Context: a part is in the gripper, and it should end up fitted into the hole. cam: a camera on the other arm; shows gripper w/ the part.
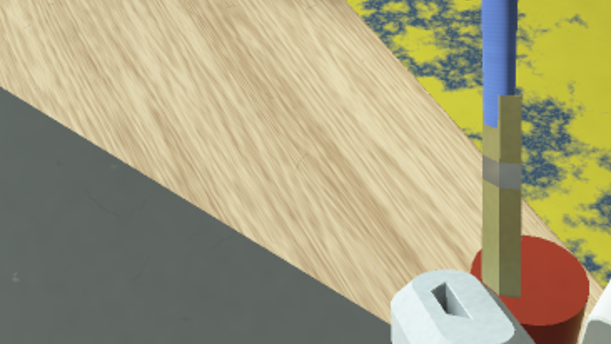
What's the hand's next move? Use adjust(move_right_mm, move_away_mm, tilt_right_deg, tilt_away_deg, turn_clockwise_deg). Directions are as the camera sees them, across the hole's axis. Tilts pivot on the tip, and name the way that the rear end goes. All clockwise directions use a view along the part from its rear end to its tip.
adjust(-4.6, -0.8, 0, -9, 0)
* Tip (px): (498, 288)
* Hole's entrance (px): (448, 300)
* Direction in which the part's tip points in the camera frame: [0.01, 0.99, 0.11]
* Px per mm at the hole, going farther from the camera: 4.8
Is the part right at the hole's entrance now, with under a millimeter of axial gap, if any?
Yes
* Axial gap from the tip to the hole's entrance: 0.9 mm
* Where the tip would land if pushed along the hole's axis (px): (498, 297)
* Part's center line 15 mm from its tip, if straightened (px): (498, 133)
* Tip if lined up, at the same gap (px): (448, 291)
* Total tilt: 9°
